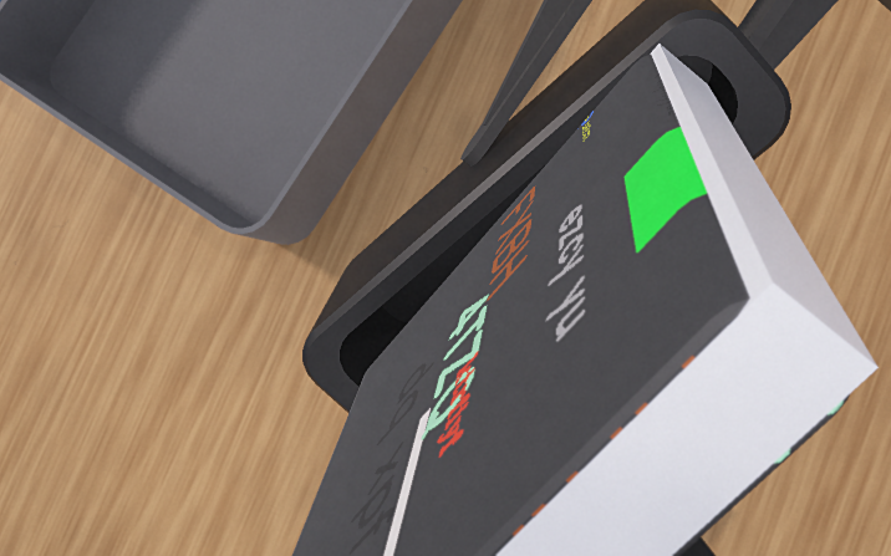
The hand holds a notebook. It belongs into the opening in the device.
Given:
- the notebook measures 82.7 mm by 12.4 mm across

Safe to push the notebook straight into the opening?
Not yet. Turn the notebook 8° clockwise, as seen from its back end. Then guide it straight in.

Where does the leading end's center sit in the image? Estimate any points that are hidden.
[521, 246]

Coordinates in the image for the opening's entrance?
[528, 239]

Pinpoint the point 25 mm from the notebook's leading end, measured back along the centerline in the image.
[512, 314]

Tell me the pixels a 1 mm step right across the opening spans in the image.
5.8

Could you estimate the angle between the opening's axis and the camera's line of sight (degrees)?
23

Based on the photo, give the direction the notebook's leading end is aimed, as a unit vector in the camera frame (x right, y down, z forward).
[0.02, -0.33, 0.94]

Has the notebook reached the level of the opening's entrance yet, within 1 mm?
yes

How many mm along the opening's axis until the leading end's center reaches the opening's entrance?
0.7 mm

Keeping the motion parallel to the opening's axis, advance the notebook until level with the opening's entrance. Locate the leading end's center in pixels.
[521, 244]

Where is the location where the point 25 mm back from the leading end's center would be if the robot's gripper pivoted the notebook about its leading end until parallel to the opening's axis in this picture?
[512, 313]
